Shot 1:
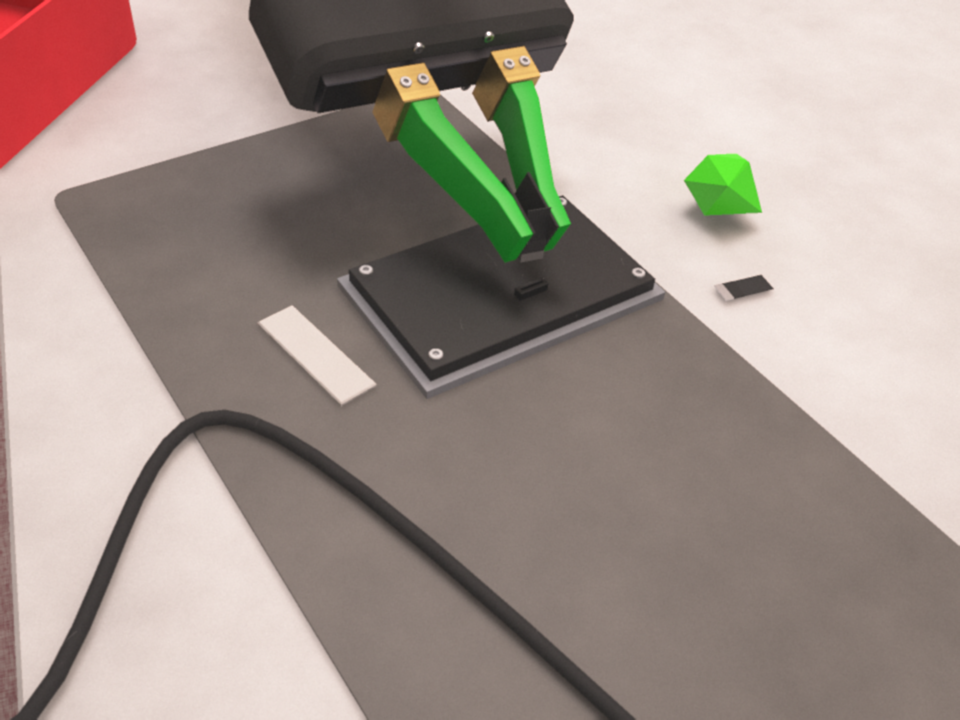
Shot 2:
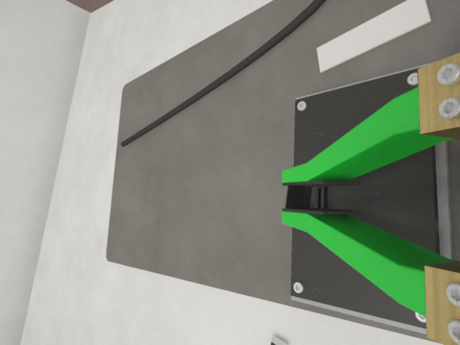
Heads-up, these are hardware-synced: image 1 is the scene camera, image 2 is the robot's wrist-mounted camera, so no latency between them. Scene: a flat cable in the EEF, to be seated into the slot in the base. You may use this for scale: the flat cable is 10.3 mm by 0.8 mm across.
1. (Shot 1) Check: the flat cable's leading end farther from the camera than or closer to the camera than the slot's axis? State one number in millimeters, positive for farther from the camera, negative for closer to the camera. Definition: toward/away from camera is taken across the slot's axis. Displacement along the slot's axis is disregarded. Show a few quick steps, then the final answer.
Shot 1: tip at (531, 259), slot at (531, 284)
Shot 2: tip at (314, 197), slot at (319, 198)
Let g be the gap along the axis, d the offset away from shot 1's camera, and s the offset to the right in shot 1
s ≈ -1.5 mm
In shot 1 it looks 10.2 mm out along the axis: 0.76 g + 0.65 d = 10.2
In shot 2 it looks 2.5 mm out along the axis: 0.47 g - 0.77 d + 0.44 s = 2.5
Solving: g = 11.1 mm, d = 2.7 mm
Answer: 2.7
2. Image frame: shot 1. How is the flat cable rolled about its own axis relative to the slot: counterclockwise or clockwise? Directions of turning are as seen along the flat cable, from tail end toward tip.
clockwise
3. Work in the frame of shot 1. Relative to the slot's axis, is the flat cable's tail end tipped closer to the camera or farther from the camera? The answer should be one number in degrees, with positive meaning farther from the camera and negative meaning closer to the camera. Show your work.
If it were straight, the flat cable would be seen about 51° from end-on
It's seen about 54° from end-on
Its tail end leans 54 - 51 = 3° farther from the camera, so its tip points closer to the camera
Answer: 3
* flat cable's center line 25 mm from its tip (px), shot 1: (539, 209)
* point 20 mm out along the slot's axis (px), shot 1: (536, 247)
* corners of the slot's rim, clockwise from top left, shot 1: (520, 288), (541, 279), (543, 281), (521, 290)
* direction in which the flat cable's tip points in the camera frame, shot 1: [-0.10, 0.74, 0.67]
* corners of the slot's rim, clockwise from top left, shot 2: (318, 188), (320, 188), (320, 208), (318, 208)
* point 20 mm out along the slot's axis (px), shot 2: (299, 195)
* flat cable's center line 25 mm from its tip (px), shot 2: (286, 196)
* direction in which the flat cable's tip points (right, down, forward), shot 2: [0.67, 0.08, 0.73]
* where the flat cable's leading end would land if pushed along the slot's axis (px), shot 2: (324, 199)
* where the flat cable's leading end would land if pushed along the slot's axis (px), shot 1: (528, 280)
